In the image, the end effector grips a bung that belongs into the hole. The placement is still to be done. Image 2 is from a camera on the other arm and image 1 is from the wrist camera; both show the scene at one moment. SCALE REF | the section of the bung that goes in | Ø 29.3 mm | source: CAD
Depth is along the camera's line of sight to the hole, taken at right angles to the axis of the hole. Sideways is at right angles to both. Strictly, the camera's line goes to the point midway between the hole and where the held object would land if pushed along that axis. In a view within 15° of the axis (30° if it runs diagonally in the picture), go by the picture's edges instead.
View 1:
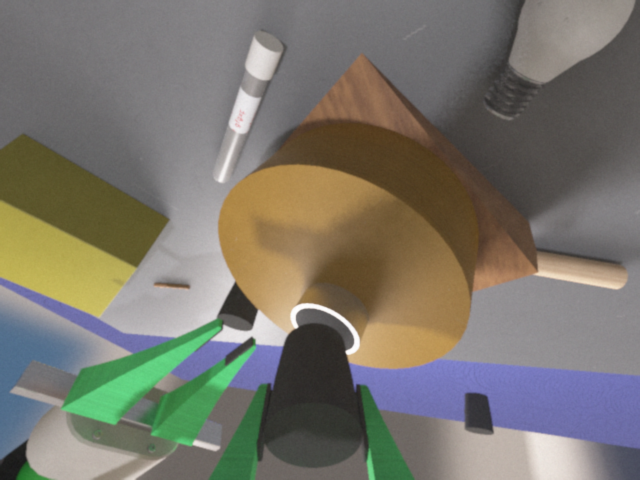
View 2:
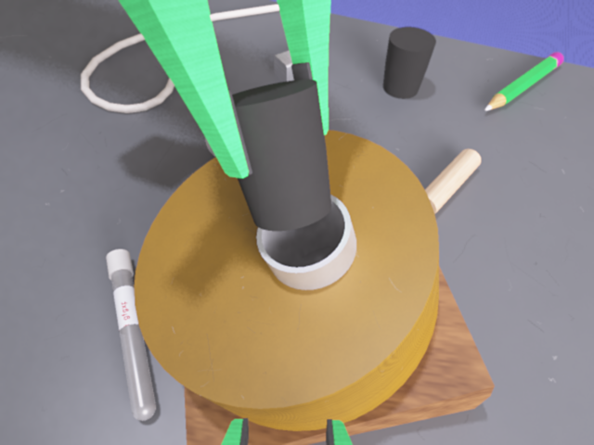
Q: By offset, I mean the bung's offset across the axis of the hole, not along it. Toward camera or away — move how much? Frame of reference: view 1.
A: 1.1 mm away from the camera.
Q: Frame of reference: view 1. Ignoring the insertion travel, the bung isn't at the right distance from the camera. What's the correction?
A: Move it farther from the camera.
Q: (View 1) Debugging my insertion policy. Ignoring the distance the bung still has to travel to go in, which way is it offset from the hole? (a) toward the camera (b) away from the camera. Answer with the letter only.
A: a
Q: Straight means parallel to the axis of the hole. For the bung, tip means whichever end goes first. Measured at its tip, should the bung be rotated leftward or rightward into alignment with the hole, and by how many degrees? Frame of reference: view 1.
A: Rightward, 19°
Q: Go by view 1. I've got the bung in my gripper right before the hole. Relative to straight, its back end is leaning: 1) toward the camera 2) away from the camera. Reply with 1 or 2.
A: 1
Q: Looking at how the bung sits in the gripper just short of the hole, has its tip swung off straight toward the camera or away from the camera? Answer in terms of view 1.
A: Its tip has swung 23° away from the camera.
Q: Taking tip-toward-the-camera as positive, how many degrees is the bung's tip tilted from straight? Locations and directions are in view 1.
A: -23 degrees
